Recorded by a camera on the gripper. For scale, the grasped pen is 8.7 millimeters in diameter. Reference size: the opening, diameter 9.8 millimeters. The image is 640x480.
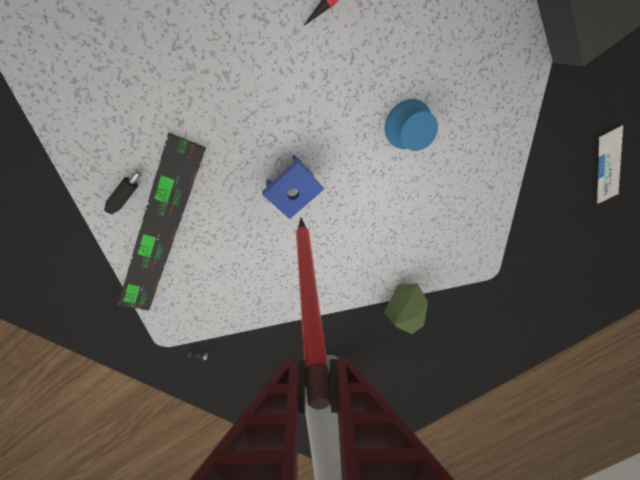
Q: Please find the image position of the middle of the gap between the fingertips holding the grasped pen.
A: (317, 367)
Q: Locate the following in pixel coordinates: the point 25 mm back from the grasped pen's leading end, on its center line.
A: (303, 237)
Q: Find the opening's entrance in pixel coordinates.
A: (293, 194)
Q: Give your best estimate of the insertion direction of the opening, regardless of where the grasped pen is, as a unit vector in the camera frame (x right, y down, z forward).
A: [-0.17, -0.53, 0.83]
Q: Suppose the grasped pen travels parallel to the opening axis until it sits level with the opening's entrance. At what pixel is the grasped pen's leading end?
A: (293, 190)
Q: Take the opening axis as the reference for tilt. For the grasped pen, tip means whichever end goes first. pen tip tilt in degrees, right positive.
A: 5
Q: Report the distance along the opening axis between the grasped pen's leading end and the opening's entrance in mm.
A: 44 mm
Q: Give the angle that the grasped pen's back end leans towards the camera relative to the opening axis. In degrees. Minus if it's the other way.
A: 1
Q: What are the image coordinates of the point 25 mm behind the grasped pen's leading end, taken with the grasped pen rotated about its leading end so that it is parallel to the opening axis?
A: (306, 236)
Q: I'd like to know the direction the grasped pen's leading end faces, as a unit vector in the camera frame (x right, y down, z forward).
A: [-0.08, -0.53, 0.85]
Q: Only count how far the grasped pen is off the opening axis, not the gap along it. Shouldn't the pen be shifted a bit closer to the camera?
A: No
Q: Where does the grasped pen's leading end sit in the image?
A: (301, 217)
